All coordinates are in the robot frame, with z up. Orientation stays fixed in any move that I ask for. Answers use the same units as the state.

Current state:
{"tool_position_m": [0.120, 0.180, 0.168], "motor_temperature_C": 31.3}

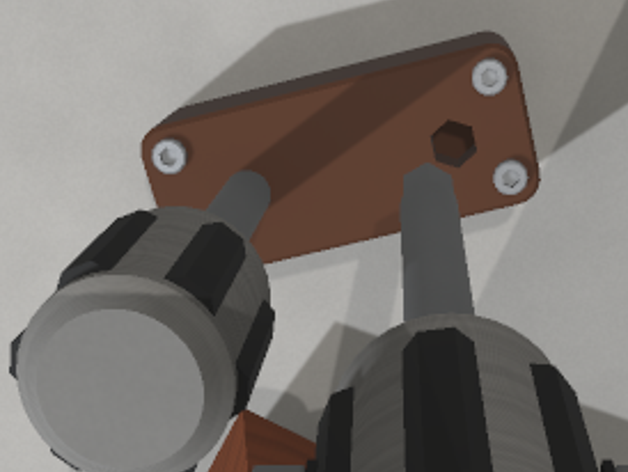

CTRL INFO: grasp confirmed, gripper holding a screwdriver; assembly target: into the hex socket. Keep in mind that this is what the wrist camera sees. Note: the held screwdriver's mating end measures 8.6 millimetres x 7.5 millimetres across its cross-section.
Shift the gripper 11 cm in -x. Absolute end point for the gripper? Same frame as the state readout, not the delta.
[0.010, 0.180, 0.168]
